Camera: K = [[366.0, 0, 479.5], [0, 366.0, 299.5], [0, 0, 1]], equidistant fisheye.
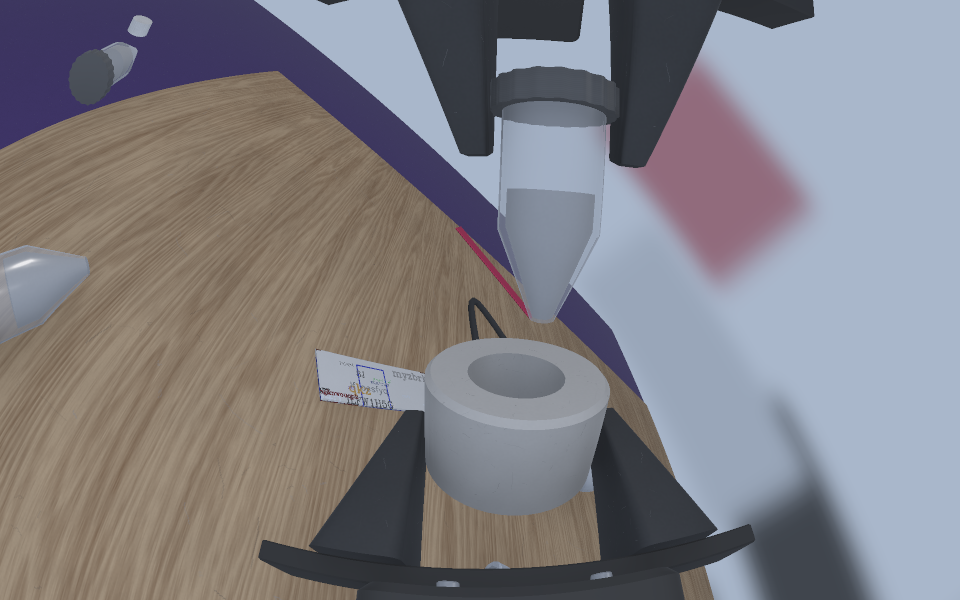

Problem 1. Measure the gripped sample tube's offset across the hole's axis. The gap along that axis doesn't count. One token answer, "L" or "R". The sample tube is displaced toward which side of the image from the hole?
R
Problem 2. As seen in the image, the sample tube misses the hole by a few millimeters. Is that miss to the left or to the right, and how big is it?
To the right, 5.1 mm
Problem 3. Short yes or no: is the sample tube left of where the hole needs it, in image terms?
No
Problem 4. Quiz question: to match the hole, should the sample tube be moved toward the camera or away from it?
Away from it
